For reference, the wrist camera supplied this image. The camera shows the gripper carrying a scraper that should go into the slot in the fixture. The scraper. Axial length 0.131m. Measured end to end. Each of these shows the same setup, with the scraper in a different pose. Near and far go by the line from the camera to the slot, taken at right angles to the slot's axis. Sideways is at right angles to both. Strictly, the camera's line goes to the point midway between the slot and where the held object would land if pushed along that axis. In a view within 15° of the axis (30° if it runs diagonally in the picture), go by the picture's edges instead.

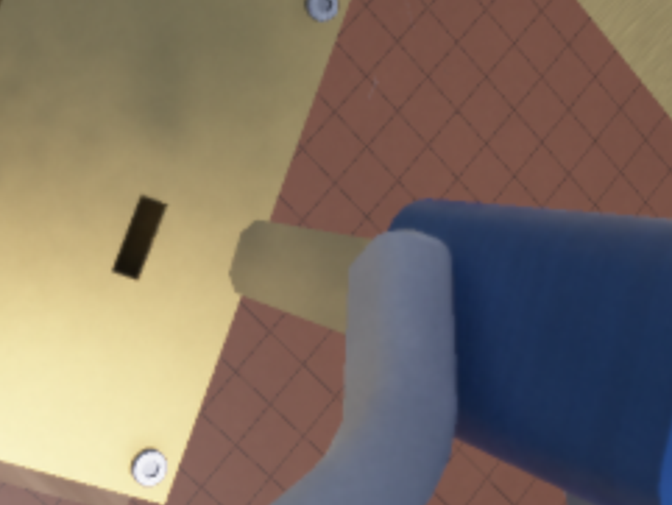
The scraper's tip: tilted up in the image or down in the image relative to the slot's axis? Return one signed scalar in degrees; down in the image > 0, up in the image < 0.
0
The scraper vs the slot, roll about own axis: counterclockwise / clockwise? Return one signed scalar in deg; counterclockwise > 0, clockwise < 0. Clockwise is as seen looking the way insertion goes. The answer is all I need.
4
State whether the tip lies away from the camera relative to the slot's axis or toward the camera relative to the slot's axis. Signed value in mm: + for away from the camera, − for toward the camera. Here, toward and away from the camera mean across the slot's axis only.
6
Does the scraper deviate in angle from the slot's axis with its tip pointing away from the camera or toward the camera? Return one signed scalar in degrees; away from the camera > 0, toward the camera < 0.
6
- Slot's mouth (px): [139, 237]
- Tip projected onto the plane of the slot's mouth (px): [172, 234]

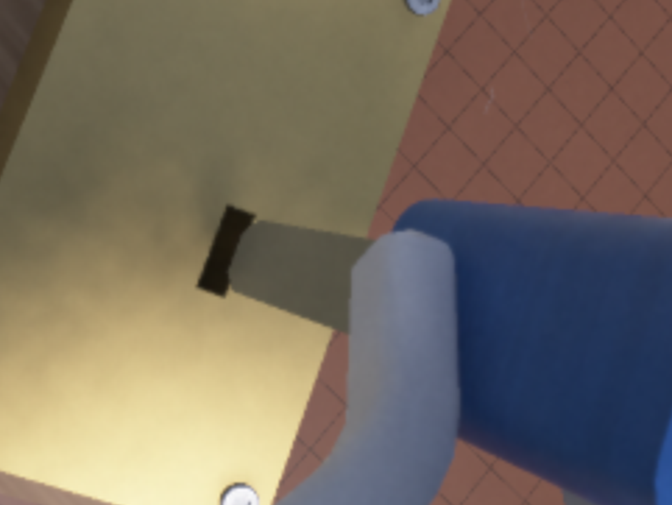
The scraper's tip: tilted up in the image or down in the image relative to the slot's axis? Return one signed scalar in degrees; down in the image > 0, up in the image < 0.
0
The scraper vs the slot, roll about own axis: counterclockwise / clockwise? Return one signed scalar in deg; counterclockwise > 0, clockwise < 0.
0
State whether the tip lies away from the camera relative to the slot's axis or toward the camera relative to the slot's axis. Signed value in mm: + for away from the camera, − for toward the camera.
0
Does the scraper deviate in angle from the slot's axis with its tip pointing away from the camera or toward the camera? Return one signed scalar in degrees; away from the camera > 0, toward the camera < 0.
0
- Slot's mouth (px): [226, 250]
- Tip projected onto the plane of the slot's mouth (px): [226, 250]

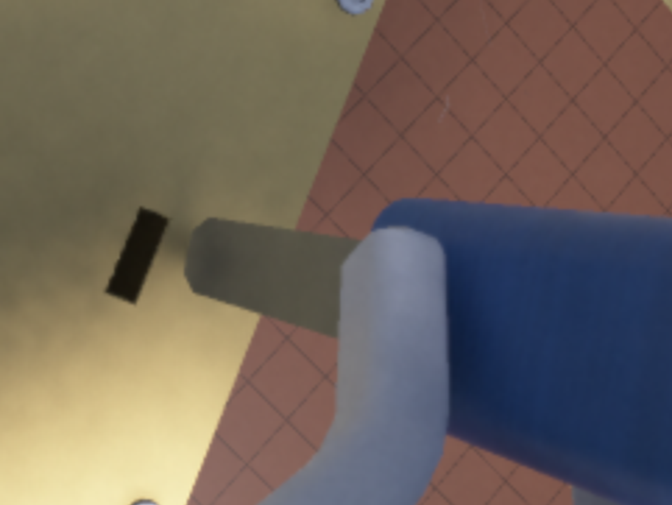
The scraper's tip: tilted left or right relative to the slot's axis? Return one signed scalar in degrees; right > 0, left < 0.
-5
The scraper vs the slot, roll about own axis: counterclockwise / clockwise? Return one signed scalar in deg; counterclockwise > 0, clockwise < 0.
10
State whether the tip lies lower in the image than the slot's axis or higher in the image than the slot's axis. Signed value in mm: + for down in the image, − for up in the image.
0
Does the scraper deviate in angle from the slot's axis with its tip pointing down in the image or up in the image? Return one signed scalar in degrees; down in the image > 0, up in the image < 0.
0
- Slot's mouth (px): [138, 255]
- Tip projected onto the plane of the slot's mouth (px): [186, 250]

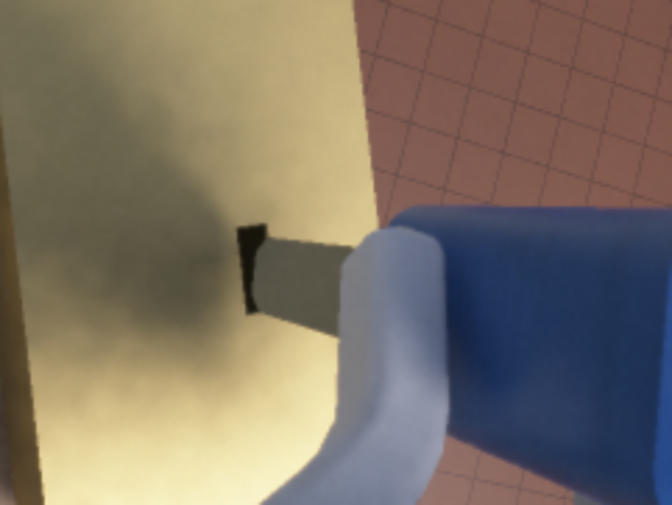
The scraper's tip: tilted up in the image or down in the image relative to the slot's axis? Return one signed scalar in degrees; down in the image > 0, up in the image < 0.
0
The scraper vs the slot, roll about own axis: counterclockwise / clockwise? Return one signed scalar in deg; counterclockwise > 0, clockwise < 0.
-14
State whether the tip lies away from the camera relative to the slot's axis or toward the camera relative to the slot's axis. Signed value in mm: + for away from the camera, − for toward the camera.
-2
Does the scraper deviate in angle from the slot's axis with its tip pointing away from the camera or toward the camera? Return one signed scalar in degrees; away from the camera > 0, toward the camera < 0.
3
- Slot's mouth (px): [256, 269]
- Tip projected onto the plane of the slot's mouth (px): [244, 269]

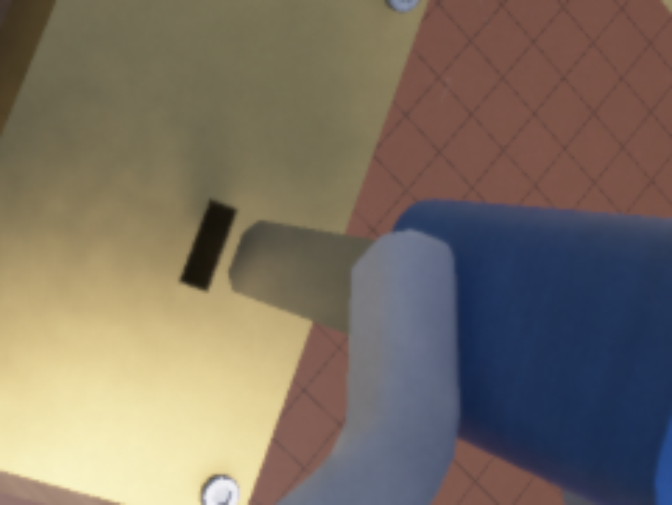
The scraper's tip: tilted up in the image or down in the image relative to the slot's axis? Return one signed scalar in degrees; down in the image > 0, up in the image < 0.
0
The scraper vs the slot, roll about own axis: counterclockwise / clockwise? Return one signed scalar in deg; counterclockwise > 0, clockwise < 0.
0
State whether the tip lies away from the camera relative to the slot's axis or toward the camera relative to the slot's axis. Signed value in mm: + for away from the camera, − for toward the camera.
2
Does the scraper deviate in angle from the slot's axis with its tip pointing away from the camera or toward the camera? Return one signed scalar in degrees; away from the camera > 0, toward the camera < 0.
4
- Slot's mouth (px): [209, 245]
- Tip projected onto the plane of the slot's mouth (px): [218, 248]

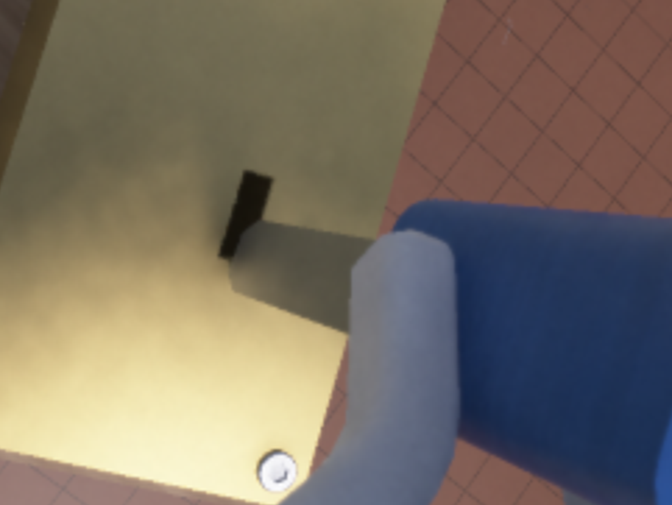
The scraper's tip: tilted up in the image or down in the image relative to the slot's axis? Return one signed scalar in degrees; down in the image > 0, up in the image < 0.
3
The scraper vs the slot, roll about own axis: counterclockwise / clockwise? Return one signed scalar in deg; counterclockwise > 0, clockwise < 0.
-5
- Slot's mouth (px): [246, 217]
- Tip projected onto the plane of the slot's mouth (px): [237, 253]

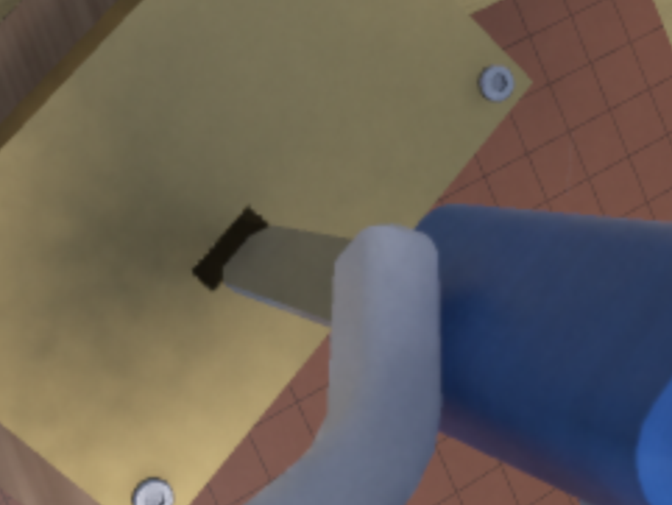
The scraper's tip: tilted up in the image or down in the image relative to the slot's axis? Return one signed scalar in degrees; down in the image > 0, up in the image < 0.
0
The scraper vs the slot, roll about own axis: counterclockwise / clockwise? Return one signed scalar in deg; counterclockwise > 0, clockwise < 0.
0
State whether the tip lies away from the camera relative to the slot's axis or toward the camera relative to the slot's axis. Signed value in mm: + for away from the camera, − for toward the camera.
0
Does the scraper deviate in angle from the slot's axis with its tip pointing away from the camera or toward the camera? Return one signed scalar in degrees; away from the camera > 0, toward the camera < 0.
0
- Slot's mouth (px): [231, 248]
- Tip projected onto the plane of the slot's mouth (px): [228, 251]

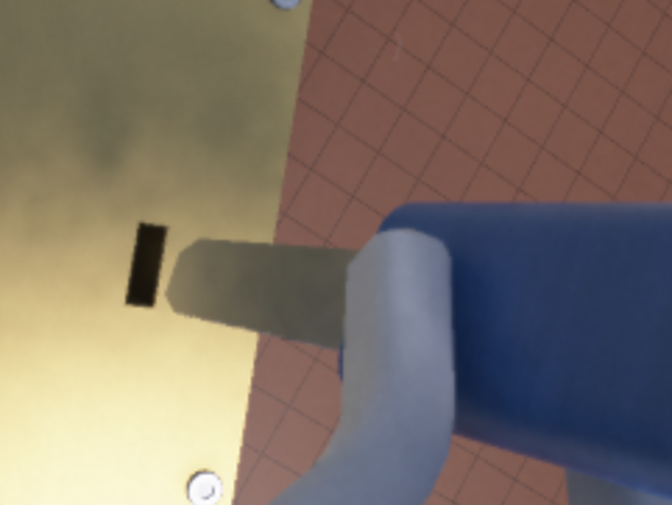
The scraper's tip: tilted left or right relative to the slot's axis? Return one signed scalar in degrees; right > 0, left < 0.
-6
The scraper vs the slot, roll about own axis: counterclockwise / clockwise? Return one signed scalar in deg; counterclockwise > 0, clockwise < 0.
-11
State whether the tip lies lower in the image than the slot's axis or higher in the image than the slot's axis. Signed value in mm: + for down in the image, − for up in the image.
-1
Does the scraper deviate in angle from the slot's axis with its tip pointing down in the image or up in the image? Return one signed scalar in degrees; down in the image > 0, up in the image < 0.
2
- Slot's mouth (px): [146, 265]
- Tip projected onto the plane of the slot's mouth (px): [138, 260]
